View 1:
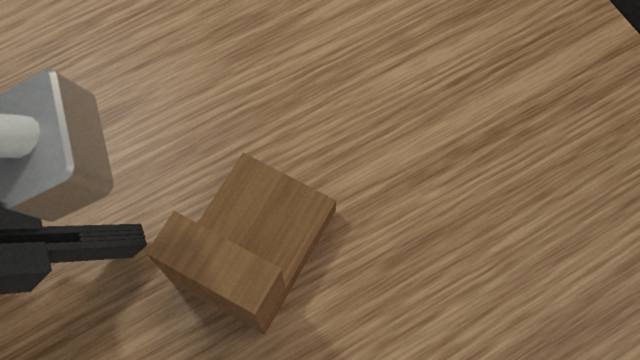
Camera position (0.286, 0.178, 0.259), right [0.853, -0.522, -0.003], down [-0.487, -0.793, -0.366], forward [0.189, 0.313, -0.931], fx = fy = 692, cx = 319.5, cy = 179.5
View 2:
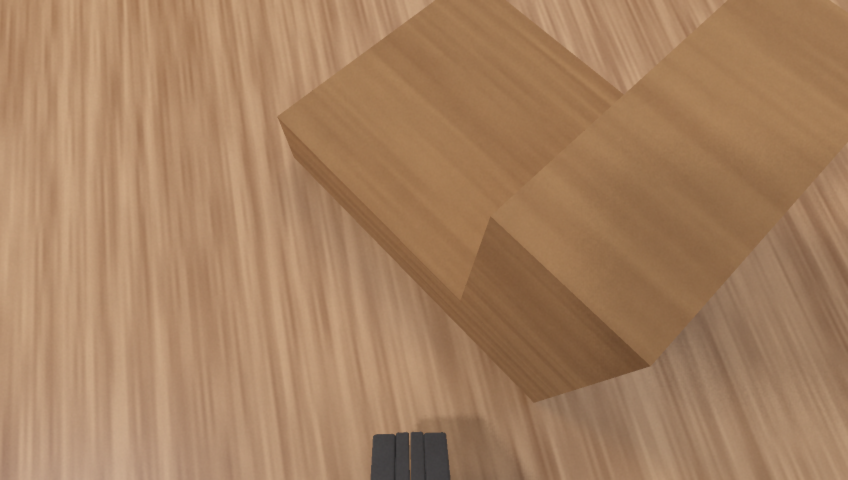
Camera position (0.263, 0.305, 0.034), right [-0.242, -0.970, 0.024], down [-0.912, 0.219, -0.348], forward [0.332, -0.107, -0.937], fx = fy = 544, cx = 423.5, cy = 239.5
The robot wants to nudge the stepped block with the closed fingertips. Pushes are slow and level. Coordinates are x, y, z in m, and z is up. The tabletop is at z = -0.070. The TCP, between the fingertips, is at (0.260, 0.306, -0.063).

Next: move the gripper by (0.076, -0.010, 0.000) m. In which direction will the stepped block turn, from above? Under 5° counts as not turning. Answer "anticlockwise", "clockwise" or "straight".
clockwise
